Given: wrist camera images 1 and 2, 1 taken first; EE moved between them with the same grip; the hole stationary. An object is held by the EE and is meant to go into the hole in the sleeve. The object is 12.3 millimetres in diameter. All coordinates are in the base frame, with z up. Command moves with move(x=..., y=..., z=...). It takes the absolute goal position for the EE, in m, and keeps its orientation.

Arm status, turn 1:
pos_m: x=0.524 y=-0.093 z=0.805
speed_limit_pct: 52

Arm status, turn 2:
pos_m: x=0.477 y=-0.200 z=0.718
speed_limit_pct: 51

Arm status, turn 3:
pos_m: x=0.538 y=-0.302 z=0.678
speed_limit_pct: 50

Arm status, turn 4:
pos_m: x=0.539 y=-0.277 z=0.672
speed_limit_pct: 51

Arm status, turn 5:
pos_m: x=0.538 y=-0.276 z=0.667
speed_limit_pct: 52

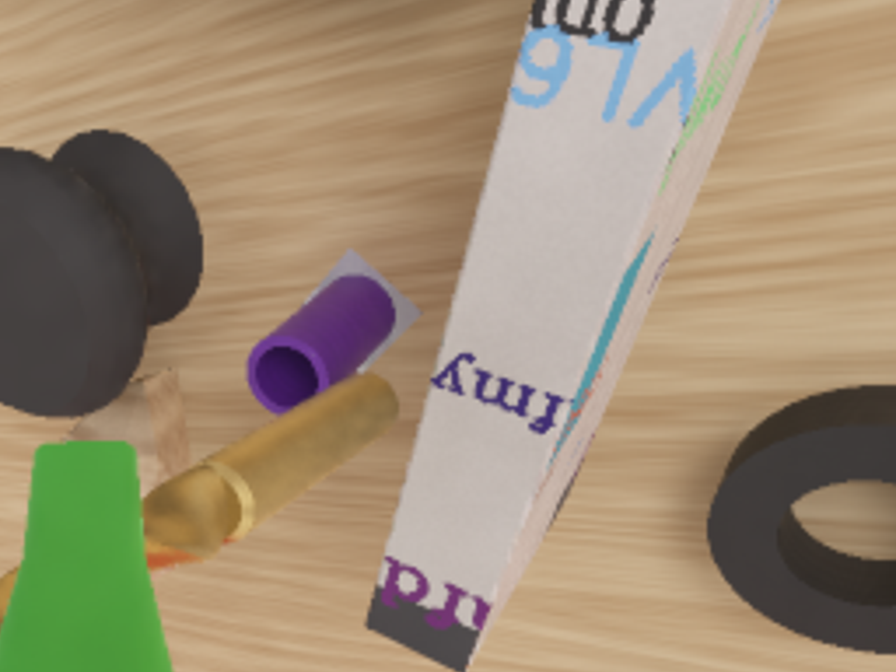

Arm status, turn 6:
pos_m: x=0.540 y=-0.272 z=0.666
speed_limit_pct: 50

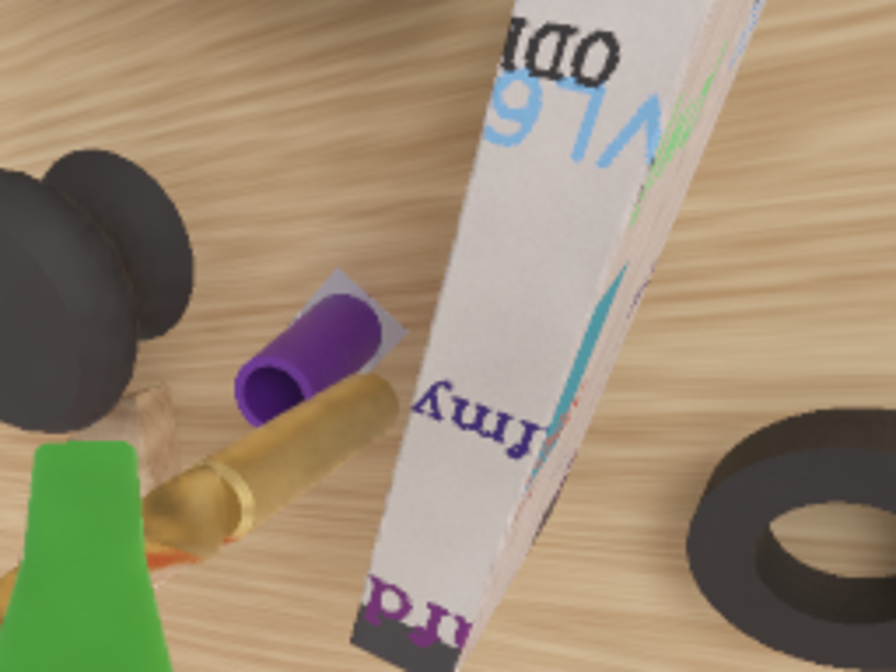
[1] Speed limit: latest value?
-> 50%
